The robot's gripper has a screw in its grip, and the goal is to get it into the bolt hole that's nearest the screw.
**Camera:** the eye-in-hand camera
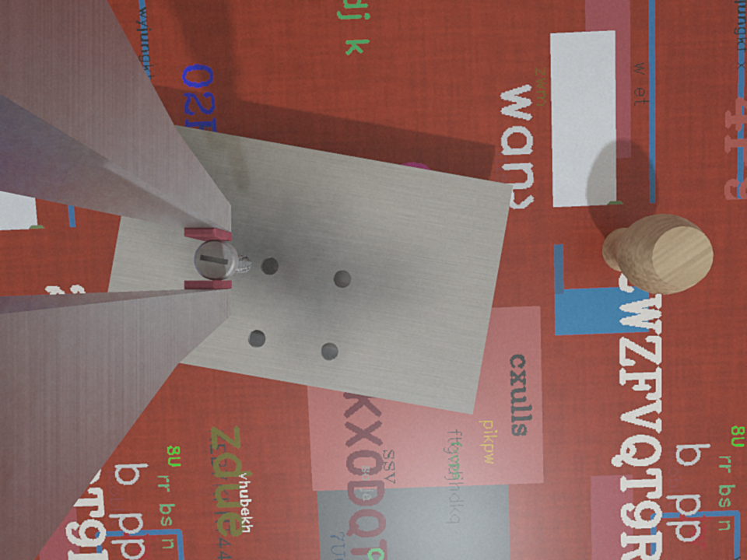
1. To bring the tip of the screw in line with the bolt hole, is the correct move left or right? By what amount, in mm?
2.0 mm right
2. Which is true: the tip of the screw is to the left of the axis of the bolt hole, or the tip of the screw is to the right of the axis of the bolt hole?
left
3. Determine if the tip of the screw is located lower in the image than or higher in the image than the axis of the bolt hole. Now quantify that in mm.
0.3 mm lower
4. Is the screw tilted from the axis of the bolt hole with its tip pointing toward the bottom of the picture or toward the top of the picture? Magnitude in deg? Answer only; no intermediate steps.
0.2° down
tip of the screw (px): (243, 264)
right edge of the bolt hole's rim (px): (278, 266)
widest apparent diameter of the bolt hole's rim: 18 px
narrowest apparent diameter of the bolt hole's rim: 18 px
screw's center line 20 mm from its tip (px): (227, 261)
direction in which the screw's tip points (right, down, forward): [0.00, 0.01, 1.00]
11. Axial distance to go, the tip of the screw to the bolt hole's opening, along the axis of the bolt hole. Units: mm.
Unclear from nearly end-on: roughly 20 to 43 mm. A look from the side would help.
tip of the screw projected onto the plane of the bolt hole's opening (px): (263, 266)
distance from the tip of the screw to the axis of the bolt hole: 2.0 mm
